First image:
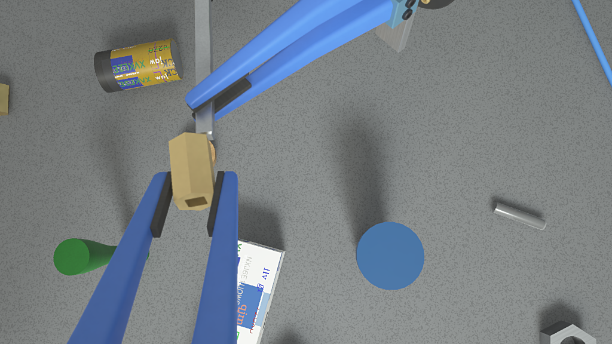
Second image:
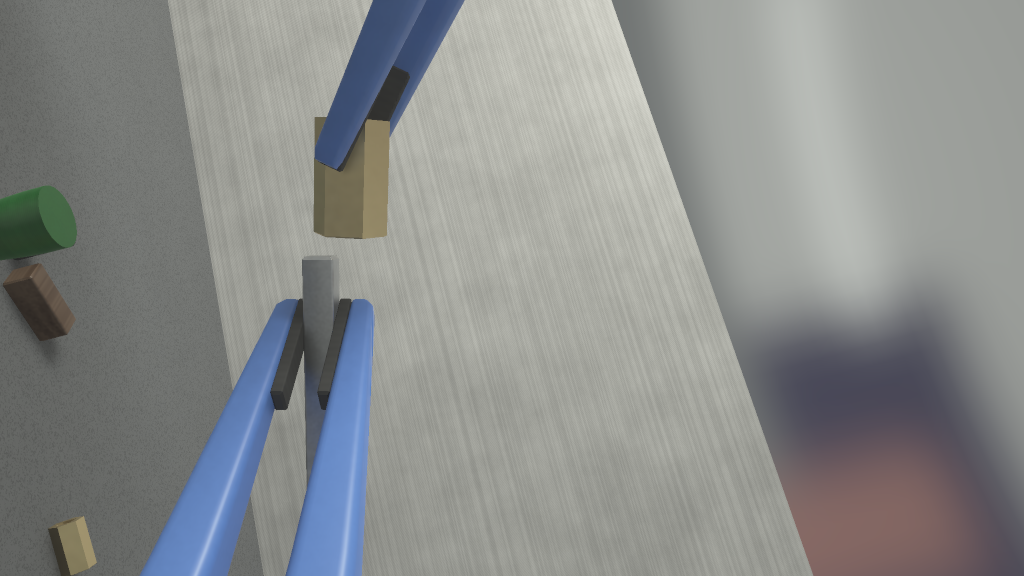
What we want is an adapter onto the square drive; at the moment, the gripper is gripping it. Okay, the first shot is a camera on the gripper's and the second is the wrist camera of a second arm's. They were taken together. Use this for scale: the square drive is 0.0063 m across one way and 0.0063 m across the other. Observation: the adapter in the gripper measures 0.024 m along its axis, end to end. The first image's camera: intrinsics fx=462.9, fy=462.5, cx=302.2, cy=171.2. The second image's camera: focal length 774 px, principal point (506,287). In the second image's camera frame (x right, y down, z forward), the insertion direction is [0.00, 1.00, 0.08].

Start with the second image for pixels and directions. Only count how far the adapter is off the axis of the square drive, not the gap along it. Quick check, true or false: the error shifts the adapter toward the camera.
False
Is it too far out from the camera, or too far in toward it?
Too far out from the camera, 3.6 mm.
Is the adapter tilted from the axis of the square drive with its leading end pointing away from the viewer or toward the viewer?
away
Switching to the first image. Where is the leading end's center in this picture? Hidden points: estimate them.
(189,142)
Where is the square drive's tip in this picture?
(205,137)
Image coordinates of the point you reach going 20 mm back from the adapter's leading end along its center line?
(195,191)
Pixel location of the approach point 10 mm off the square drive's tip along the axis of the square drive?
(206,161)
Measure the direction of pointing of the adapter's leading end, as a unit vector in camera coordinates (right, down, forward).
[-0.20, -0.87, 0.44]
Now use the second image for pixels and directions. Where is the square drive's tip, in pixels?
(320,255)
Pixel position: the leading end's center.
(350,234)
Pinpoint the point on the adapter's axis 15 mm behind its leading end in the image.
(351,163)
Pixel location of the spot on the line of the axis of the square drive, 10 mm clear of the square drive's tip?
(319,207)
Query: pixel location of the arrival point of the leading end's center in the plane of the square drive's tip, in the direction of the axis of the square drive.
(350,255)
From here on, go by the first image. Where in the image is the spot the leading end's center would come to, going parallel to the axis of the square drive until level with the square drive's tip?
(189,132)
